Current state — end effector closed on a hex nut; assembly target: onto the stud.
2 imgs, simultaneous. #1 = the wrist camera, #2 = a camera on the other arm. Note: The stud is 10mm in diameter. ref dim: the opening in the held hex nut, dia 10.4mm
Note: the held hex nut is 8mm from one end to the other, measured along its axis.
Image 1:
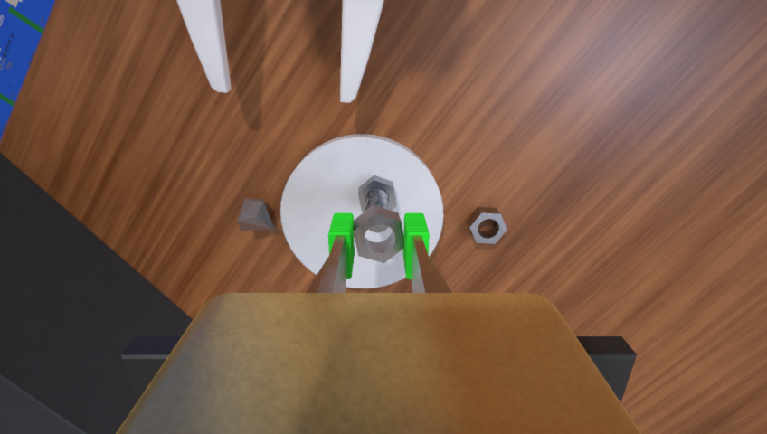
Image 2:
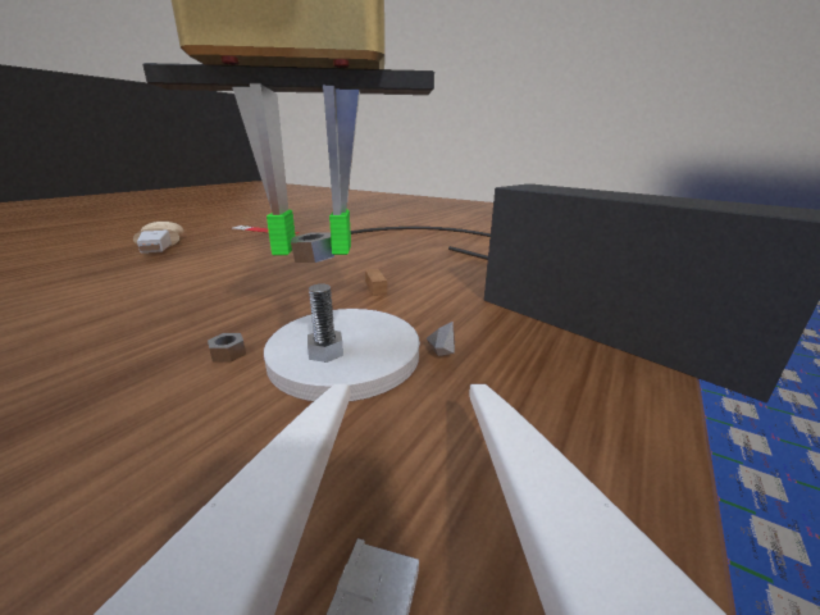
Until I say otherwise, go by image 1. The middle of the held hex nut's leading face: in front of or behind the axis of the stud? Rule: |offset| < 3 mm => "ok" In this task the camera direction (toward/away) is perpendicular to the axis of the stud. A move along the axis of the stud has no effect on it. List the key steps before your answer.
Image 1: leading end at [377, 228], stud at [377, 221]
Image 2: leading end at [315, 257], stud at [319, 287]
Let g be the gap along the axis, d the offset away from image 1's camera, and s the offset to the right in image 1
s ≈ 0.1 mm
In image 1 it looks 2.4 mm out along the axis: 0.39 g + 0.92 d = 2.4
In image 2 it looks 12.9 mm out along the axis: 0.94 g + 0.34 d + 0.06 s = 12.9
Solving: g = 15.1 mm, d = -3.8 mm
Final answer: In front
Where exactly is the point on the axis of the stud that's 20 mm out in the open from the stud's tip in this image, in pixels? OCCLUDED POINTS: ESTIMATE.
[377, 244]
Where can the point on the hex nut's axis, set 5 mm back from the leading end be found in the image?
[378, 234]
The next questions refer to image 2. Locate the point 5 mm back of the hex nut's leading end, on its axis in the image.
[312, 245]
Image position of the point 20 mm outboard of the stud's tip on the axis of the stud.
[315, 243]
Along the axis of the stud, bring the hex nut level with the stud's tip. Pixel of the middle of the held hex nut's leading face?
[318, 290]
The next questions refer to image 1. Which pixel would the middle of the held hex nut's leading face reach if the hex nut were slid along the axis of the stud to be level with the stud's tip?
[377, 212]
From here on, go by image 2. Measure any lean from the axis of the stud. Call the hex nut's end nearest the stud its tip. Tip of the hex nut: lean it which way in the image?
Left
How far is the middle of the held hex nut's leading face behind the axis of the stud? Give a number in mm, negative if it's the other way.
-3.6
